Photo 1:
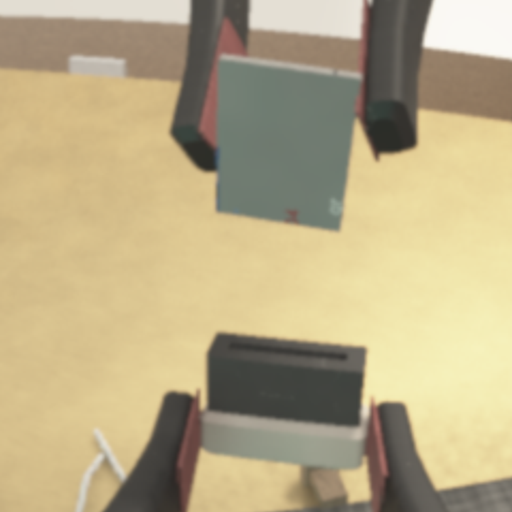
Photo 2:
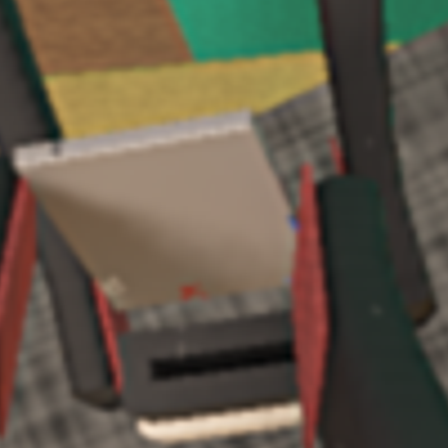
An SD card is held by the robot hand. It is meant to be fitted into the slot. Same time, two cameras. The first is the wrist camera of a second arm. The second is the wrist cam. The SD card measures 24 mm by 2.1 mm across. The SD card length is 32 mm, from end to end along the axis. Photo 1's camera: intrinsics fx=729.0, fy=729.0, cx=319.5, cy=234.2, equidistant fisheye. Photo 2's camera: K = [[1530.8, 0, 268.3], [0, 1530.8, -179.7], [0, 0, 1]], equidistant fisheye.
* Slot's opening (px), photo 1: (288, 351)
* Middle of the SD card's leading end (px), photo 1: (278, 219)
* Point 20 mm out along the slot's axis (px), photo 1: (291, 262)
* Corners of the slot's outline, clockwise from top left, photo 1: (231, 341), (347, 353), (346, 360), (228, 348)
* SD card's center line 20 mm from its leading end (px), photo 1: (285, 127)
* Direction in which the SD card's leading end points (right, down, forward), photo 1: [-0.09, 0.79, 0.61]
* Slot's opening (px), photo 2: (242, 358)
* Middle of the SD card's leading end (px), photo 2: (218, 288)
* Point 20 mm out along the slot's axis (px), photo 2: (215, 335)
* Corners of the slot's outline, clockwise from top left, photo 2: (148, 359), (335, 332), (338, 355), (150, 382)
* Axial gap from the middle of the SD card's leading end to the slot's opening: 30 mm
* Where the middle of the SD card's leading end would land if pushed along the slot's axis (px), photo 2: (257, 328)
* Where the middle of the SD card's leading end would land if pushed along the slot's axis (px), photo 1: (273, 358)

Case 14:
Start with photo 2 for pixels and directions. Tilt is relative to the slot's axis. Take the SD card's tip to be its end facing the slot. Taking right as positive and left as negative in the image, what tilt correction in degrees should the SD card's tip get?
-6°

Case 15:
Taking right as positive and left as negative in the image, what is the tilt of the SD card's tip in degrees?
6°

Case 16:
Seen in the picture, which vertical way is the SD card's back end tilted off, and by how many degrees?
Up, 17°

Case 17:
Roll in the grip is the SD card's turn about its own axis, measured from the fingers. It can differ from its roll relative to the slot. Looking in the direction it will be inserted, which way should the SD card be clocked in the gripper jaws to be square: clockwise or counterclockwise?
Clockwise

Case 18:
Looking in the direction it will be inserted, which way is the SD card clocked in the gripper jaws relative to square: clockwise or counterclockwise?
Counterclockwise

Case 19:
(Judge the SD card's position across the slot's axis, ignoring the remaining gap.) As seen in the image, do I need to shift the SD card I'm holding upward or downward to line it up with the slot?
downward

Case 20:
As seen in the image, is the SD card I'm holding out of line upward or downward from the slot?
upward

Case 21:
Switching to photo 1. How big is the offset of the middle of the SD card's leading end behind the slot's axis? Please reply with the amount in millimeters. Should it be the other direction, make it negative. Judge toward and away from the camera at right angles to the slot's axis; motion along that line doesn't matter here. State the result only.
-3
